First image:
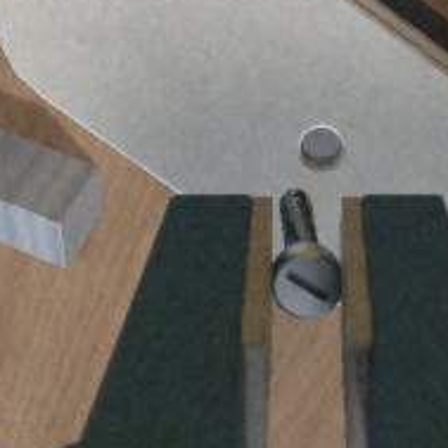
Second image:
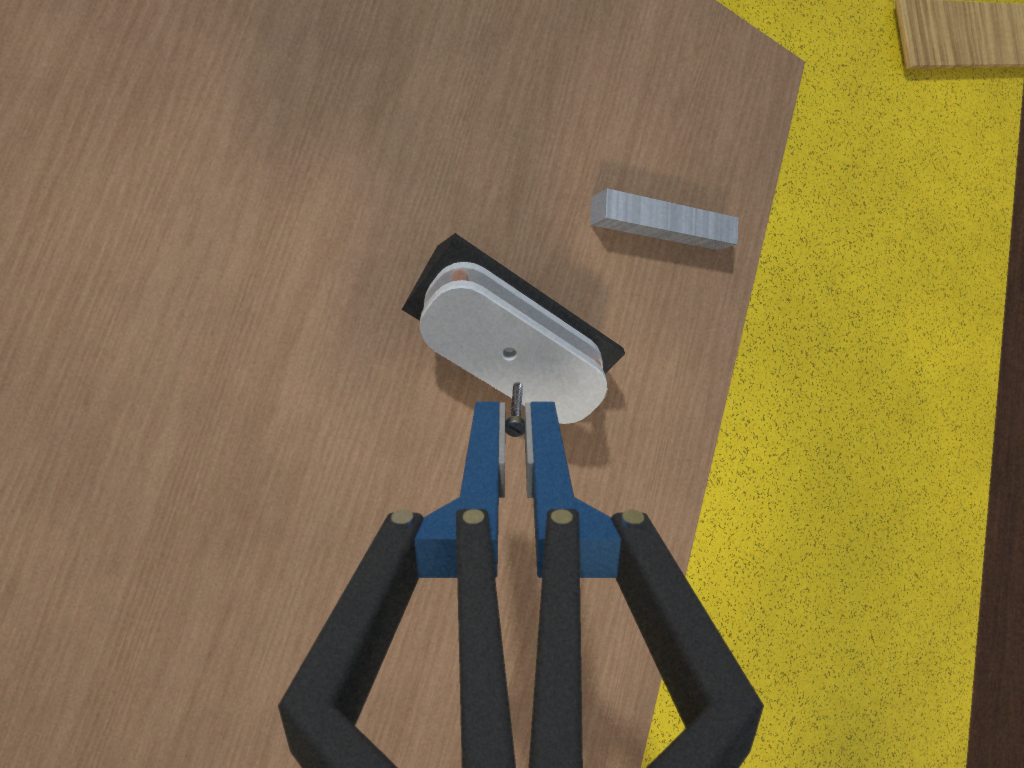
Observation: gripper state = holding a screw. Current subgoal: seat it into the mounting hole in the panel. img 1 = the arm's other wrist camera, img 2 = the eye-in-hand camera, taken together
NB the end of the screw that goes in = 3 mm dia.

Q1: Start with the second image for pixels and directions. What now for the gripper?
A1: Tilt the screw's tail end 3 degrees right, pivoting on its leading end. Move the screw 2.6 mm left. Then guide it straight in.
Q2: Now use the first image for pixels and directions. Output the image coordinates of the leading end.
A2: (295, 203)
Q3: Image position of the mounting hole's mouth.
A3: (321, 148)
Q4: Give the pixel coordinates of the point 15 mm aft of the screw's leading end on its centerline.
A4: (303, 256)
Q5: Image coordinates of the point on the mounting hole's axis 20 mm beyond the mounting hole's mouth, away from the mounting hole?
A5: (323, 200)
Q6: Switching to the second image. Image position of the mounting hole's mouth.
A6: (509, 354)
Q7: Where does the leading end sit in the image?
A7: (517, 385)
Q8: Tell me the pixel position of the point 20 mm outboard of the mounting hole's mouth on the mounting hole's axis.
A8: (509, 388)
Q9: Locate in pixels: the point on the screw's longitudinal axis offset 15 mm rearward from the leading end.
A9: (515, 414)
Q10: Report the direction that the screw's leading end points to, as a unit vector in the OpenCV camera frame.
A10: [0.05, -0.54, 0.84]
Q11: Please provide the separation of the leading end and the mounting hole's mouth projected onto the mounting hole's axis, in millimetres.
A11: 19.1
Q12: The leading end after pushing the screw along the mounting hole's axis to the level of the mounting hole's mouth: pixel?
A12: (517, 352)
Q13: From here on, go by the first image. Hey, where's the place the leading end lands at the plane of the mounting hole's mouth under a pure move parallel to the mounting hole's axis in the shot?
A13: (296, 153)
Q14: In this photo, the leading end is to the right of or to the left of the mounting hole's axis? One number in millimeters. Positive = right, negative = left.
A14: -2.6
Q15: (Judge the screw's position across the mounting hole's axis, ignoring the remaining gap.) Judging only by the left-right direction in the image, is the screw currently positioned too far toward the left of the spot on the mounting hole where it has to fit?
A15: Yes
